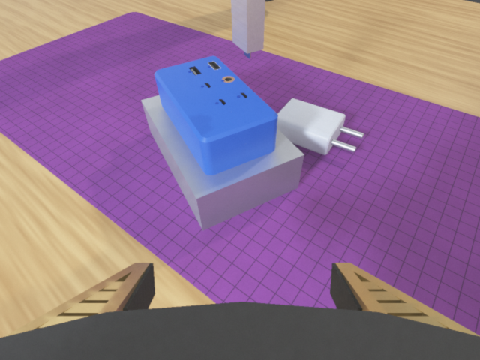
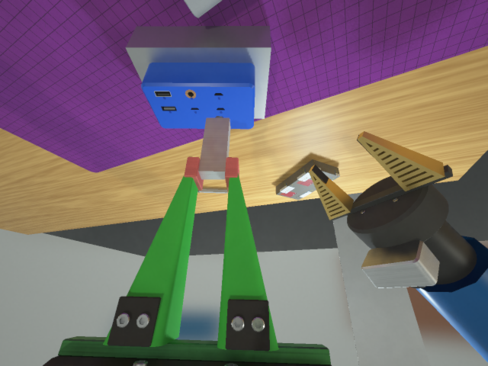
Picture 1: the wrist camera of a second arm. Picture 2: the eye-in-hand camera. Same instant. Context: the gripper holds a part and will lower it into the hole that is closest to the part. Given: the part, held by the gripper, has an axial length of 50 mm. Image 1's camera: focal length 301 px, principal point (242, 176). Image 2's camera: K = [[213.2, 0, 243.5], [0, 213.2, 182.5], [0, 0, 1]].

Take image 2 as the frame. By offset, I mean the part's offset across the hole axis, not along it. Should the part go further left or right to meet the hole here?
left
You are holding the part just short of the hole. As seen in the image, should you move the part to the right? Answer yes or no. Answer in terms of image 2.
No
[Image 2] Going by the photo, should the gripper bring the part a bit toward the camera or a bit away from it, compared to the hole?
A bit away from the camera, 1.7 mm.
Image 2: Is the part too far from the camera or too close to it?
Too close to the camera, by 1.7 mm.
